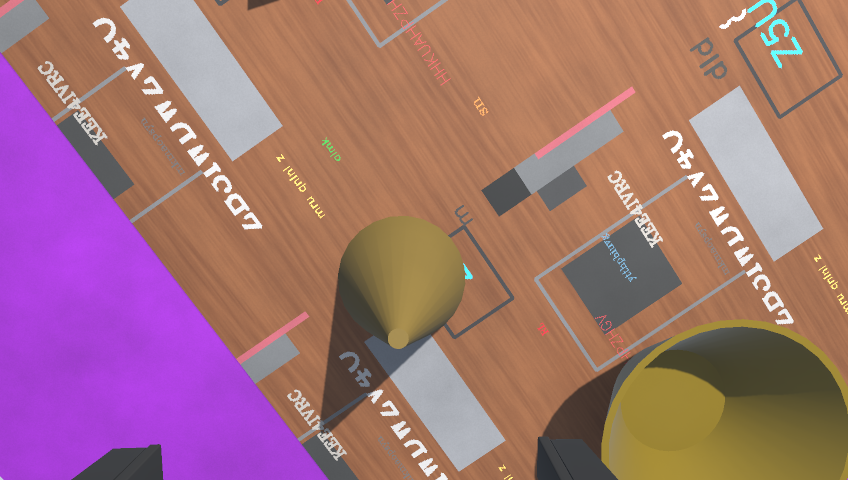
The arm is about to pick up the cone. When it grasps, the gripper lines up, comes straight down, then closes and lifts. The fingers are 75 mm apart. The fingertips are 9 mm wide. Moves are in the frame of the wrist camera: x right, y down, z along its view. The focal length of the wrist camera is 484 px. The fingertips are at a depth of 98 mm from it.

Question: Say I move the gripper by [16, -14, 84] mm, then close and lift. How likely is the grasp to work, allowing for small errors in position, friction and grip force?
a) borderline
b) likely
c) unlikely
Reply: b

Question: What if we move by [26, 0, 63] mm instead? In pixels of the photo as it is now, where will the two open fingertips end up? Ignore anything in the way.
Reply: [346, 375] and [571, 371]

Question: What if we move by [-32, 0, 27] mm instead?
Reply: [94, 415] and [389, 409]
